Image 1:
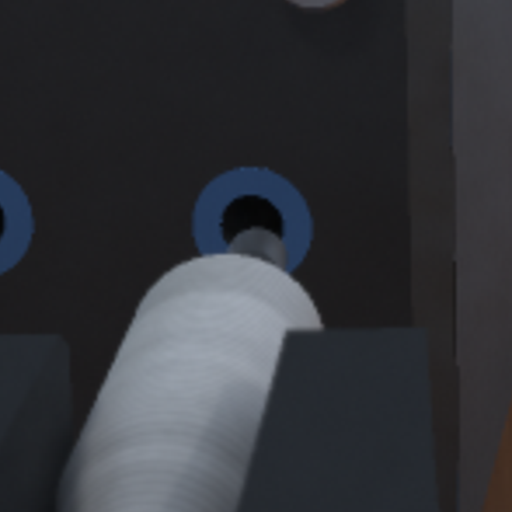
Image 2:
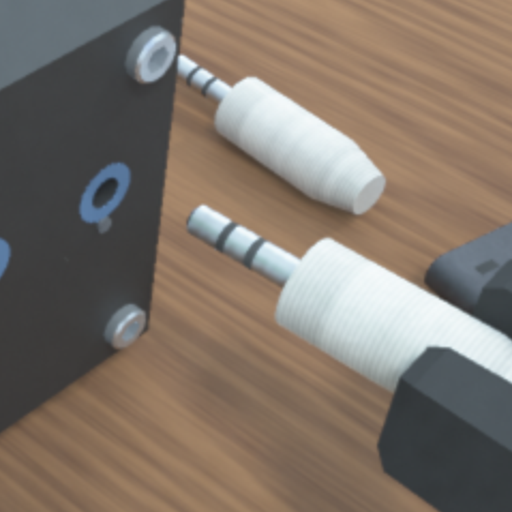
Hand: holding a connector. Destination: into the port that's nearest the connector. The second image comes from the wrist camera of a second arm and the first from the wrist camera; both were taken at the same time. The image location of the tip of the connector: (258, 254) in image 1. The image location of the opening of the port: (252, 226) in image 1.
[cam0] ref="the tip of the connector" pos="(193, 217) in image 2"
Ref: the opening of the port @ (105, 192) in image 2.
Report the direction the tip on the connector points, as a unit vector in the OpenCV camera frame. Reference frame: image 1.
[-0.02, -0.14, 0.99]

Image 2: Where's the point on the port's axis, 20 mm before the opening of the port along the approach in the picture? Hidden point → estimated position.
(240, 291)

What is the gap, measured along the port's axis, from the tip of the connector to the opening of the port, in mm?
10.4 mm

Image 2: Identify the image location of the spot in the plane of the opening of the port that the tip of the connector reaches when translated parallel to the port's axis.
(124, 169)

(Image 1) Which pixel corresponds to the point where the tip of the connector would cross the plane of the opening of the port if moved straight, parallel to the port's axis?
(295, 197)

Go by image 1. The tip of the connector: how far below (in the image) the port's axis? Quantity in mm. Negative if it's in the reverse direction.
-1.9

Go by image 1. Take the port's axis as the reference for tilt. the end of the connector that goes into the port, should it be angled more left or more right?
right

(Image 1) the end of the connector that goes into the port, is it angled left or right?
left

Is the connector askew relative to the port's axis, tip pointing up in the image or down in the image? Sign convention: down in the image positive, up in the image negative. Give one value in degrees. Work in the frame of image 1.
0

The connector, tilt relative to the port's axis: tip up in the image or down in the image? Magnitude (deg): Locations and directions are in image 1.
0°

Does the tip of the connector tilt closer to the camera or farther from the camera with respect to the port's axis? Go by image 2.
closer

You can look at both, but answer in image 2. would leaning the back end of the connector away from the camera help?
no
